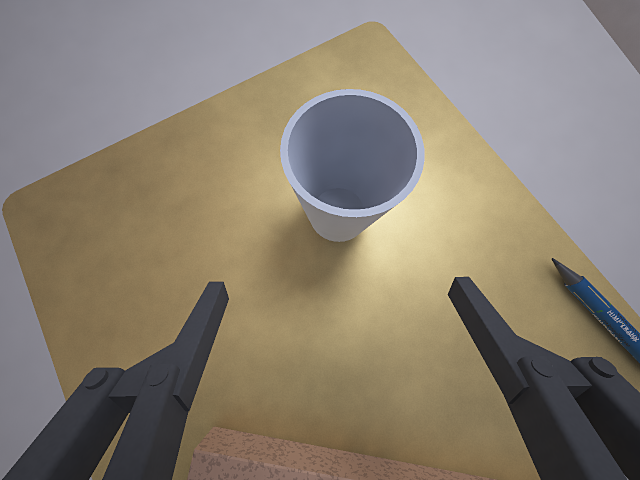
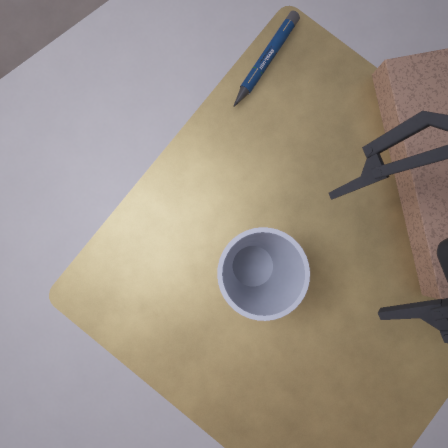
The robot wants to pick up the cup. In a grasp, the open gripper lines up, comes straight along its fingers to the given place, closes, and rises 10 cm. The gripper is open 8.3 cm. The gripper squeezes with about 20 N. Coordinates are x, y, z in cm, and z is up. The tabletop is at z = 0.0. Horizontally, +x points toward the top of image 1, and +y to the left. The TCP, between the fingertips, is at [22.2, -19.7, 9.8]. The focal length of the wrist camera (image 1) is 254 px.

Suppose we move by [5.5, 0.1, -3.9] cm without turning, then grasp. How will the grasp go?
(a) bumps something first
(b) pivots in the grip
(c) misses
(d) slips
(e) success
e

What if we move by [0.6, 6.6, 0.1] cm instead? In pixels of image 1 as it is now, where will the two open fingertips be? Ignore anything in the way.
[46, 273] and [272, 268]

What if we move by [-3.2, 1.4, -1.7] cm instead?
[199, 372] and [404, 368]

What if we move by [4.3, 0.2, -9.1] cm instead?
[271, 238] and [381, 236]

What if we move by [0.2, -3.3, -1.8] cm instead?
[317, 287] and [505, 284]

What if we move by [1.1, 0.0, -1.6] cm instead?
[241, 266] and [429, 262]

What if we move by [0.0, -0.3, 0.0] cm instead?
[235, 290] and [459, 286]
